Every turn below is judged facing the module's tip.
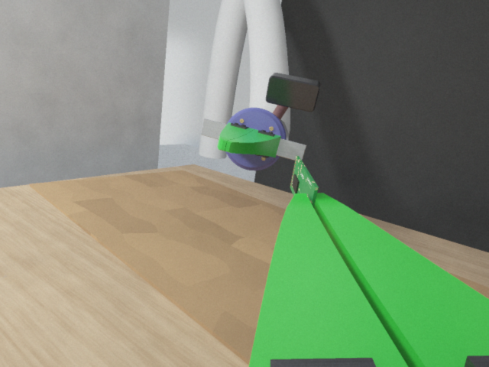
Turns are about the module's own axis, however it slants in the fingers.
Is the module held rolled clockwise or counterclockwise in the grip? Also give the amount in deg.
9.8° counterclockwise

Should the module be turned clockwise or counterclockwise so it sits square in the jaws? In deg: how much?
9.8° clockwise

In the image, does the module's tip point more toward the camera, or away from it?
Away
